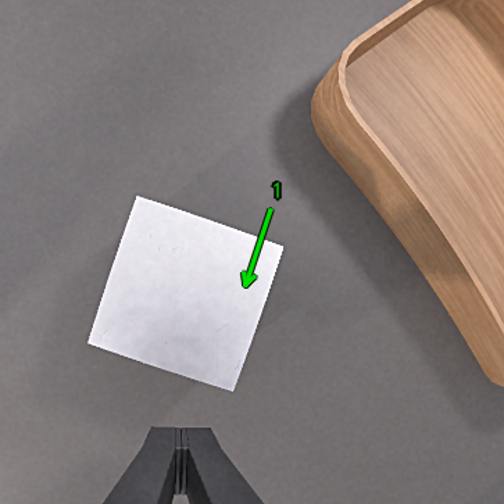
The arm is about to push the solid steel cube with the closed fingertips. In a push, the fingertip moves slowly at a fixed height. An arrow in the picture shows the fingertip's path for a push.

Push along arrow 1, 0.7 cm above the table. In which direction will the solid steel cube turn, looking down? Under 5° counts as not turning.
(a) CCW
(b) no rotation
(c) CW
c
